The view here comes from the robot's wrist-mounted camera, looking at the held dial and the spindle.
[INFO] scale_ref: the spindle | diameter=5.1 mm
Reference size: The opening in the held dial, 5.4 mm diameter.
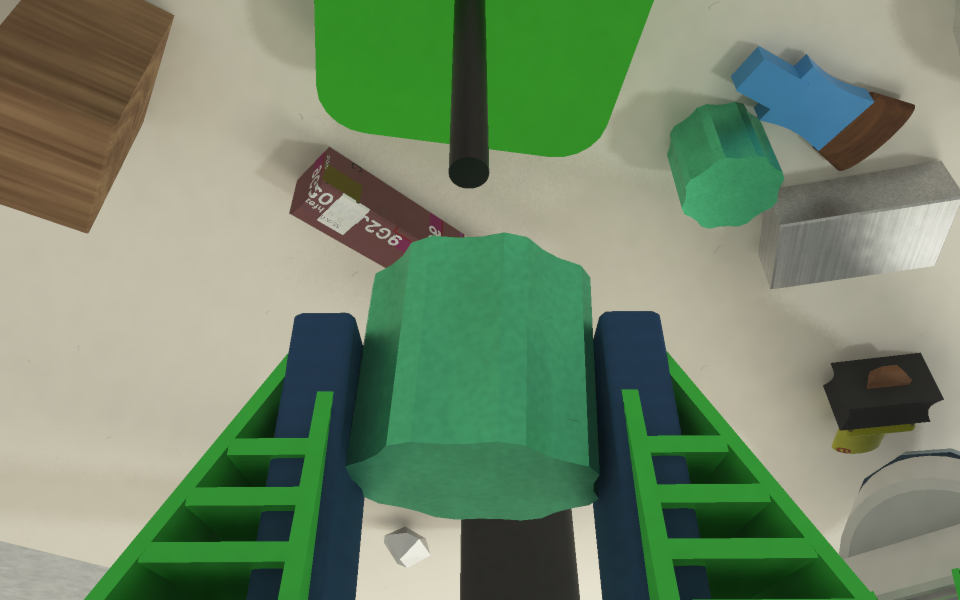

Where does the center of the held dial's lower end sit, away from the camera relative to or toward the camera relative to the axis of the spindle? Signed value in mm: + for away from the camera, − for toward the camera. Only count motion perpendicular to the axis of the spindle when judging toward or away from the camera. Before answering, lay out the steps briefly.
Leading end at [483, 297], spindle at [468, 173]
Gap along the axis ≈ 15.4 mm
Pushed straight on, it lands at [482, 206]
Its miss has a component of 33.6 px away from the camera
Scale that way ≈ 5.87 px/mm
Offset = 33.6 / 5.87 = 5.7 mm
So: 5.7
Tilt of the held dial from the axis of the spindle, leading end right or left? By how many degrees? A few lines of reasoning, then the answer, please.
Leading end at [483, 297]
20 mm back along its center line: [474, 462]
If it were straight, that would be at [485, 453]
The difference has a component of 10.7 px left
At about 9.95 px/mm, that's 10.7 / 9.95 = 1.1 mm
Its back end leans asin(1.1 / 20) = 3° that way, so its leading end points right
So: Right, 3°
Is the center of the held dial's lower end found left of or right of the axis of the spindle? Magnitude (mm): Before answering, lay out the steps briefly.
Leading end at [483, 297], spindle at [468, 173]
Gap along the axis ≈ 15.4 mm
Pushed straight on, it lands at [482, 206]
Its miss has a component of 13.2 px right
Scale that way ≈ 7.79 px/mm
Offset = 13.2 / 7.79 = 1.7 mm
So: Right, 1.7 mm
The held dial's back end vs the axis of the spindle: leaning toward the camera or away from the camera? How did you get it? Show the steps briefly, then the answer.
Leading end at [483, 297]
20 mm back along its center line: [474, 462]
If it were straight, that would be at [485, 453]
The difference has a component of 10.3 px away from the camera
At about 4.48 px/mm, that's 10.3 / 4.48 = 2.3 mm
Its back end leans asin(2.3 / 20) = 7° that way, so its leading end points toward the camera
So: Away
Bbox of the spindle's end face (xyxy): [448, 157, 489, 188]
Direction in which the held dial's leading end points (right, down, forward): [0.05, -0.84, 0.54]
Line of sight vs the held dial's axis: 57°
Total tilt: 7°
